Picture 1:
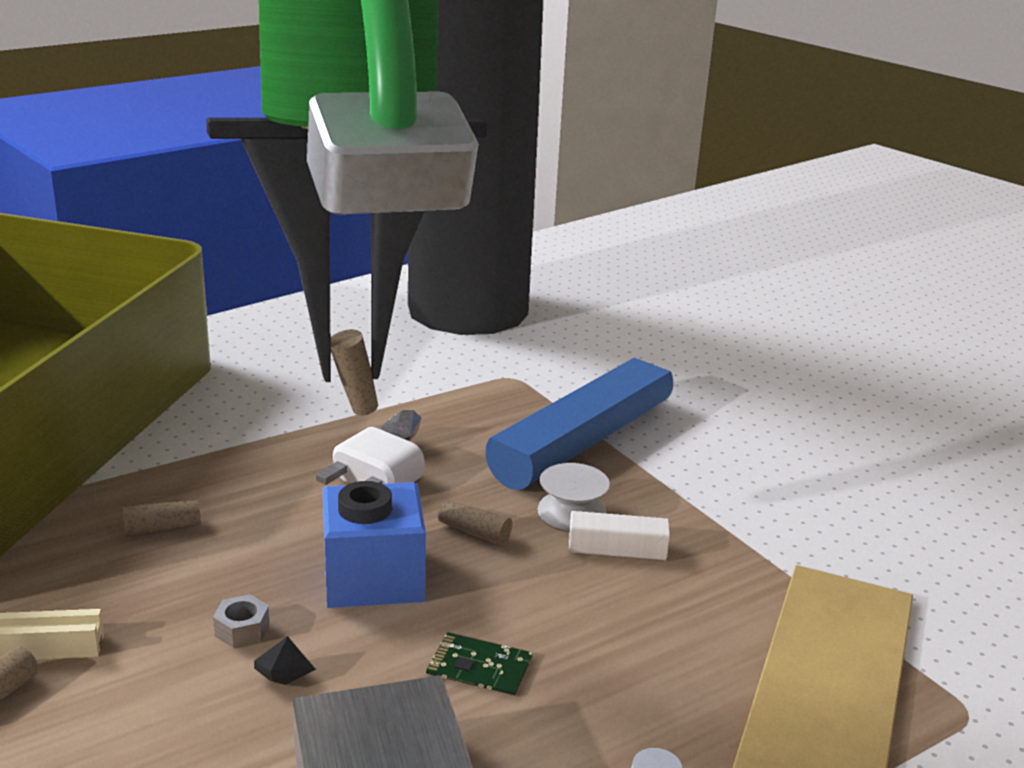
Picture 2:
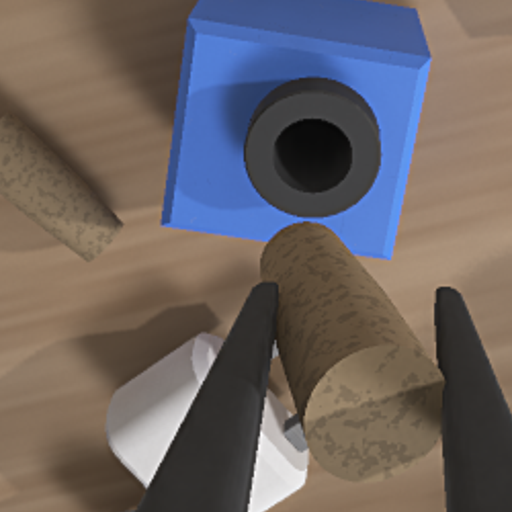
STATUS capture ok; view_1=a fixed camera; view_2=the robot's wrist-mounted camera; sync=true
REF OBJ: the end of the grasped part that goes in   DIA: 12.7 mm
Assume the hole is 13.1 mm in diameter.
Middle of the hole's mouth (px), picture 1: [365, 494]
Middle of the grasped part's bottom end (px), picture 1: [365, 407]
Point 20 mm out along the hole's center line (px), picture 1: [364, 453]
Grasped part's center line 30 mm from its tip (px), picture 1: [347, 345]
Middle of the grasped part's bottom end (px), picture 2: [302, 262]
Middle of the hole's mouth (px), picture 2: [312, 156]
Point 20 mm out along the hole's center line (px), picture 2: [308, 208]
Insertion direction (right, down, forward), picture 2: [-0.03, -0.26, 0.96]
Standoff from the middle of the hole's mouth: 43 mm
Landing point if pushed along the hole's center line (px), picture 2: [313, 134]
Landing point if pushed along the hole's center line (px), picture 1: [366, 499]
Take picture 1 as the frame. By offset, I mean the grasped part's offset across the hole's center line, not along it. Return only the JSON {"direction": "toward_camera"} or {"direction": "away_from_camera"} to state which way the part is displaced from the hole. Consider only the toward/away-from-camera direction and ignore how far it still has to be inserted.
{"direction": "toward_camera"}
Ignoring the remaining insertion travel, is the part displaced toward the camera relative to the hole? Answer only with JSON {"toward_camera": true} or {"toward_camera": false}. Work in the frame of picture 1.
{"toward_camera": true}
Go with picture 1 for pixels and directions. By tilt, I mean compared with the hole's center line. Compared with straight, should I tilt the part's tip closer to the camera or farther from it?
Closer to the camera.
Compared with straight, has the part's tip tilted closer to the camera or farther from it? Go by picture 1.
Farther from the camera.
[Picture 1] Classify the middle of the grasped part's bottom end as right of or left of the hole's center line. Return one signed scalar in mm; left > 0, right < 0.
-1
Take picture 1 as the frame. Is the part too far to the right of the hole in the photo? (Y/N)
Y
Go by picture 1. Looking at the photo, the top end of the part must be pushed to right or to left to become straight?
right
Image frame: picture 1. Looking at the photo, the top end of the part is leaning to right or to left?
left
